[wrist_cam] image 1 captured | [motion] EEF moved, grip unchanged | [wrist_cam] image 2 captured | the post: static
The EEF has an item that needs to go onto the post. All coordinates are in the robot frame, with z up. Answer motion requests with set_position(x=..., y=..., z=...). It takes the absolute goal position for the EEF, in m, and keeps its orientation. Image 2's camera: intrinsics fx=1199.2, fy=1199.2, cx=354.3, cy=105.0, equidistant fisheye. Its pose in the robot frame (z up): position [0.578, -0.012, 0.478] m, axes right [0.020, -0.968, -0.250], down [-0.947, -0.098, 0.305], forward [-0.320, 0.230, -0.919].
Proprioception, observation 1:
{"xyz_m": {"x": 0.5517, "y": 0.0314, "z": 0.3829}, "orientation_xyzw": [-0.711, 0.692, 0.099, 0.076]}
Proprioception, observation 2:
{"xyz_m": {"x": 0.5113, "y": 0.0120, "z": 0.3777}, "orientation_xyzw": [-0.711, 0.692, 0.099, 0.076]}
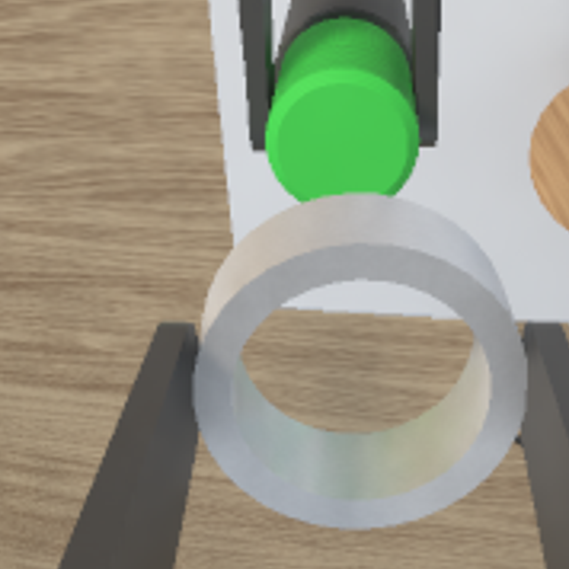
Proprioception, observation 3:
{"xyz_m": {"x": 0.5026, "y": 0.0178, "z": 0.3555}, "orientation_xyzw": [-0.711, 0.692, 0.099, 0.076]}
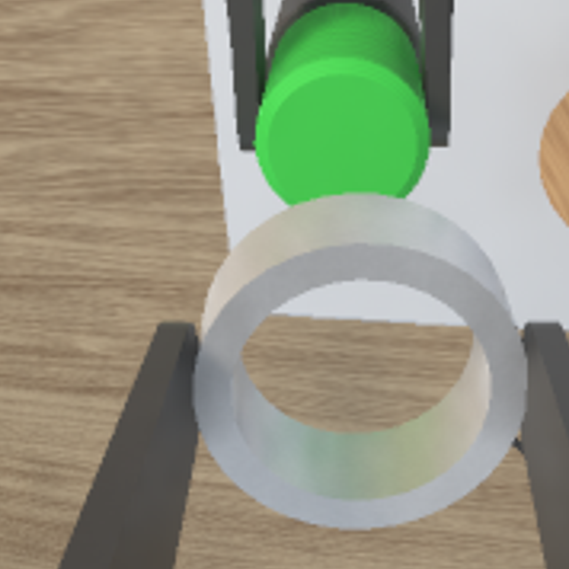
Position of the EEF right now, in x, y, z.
{"x": 0.5026, "y": 0.0178, "z": 0.3555}
